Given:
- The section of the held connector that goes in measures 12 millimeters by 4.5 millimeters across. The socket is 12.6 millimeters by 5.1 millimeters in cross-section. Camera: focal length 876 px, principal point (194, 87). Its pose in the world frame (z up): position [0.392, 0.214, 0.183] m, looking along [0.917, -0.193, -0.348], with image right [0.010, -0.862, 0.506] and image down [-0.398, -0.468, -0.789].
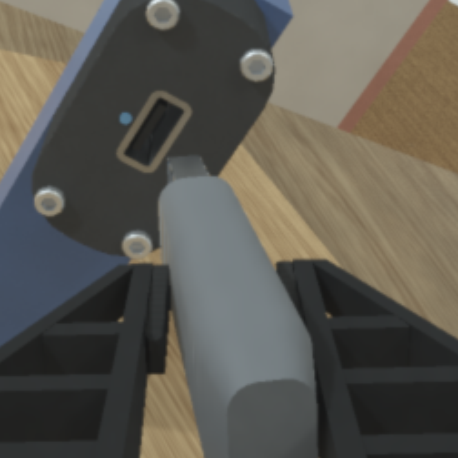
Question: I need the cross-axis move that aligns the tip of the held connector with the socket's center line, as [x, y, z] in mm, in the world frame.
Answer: [0.0, 2.2, -8.2]

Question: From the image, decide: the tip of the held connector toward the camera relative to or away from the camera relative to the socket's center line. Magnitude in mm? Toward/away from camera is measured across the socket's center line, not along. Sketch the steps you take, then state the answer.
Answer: Leading end at (185, 199), socket at (153, 132)
Gap along the axis ≈ 31.7 mm
Pushed straight in, it lands at (189, 100)
Its miss has a component of 34.7 px toward the camera
Scale that way ≈ 5.42 px/mm
Offset = 34.7 / 5.42 = 6.4 mm
Answer: toward, 6.4 mm

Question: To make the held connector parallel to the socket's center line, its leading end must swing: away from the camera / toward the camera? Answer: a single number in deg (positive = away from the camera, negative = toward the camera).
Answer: -12

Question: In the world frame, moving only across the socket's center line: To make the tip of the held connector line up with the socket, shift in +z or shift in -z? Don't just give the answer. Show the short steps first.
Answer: Move right ≈ -5.6 mm, along [0.00, -0.90, 0.43]
Move away from the camera ≈ 6.4 mm, along [0.00, -0.43, -0.90]
z: -5.6 × 0.43 + 6.4 × -0.9 = -8.2 mm
Answer: -z

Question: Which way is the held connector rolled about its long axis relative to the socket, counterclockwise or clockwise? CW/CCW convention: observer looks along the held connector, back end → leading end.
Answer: counterclockwise

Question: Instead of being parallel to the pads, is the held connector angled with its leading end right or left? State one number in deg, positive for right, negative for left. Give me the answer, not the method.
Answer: -8

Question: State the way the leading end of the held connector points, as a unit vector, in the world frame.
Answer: [0.97, 0.03, -0.23]
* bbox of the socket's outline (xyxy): [122, 96, 185, 167]
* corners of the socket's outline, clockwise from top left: (158, 96), (185, 110), (148, 167), (122, 154)
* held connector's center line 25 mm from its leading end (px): (214, 279)
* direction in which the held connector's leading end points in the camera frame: [-0.13, -0.21, 0.97]
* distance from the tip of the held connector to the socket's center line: 8.5 mm
